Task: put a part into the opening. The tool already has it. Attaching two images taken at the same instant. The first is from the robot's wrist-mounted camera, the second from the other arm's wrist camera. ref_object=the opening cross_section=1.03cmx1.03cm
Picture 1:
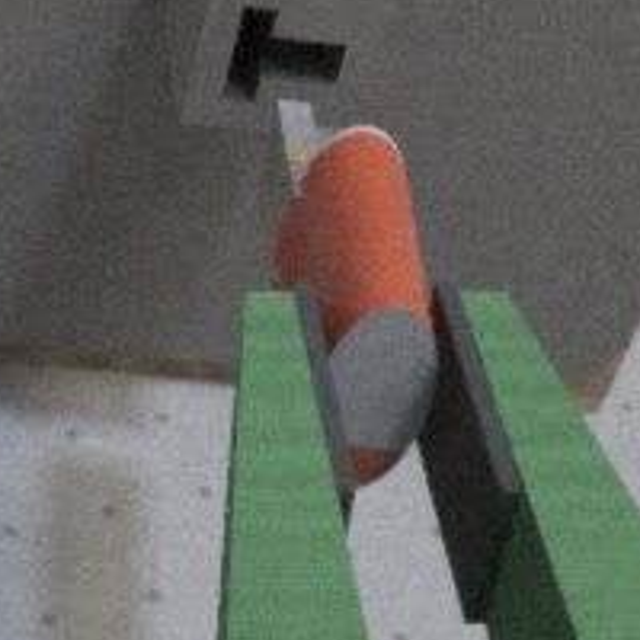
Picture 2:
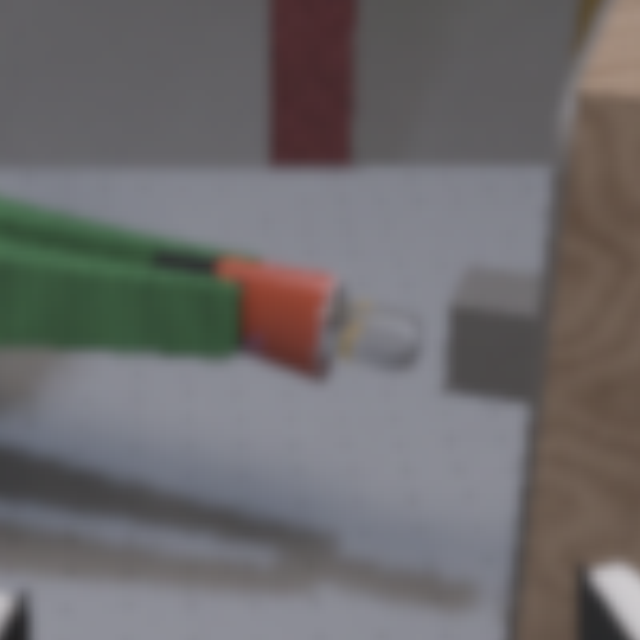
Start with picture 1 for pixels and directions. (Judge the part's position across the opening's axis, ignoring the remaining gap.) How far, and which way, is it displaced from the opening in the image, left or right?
0.9 mm right

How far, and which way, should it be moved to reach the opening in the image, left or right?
0.9 mm left

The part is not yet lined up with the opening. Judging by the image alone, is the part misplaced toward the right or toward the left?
Toward the right

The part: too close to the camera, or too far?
Too far

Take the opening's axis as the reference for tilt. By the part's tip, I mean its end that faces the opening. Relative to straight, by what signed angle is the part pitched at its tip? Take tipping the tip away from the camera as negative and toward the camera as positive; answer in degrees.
-7°

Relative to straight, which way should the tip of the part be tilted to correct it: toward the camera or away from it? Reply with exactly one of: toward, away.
toward

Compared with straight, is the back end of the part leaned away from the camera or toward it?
Toward the camera
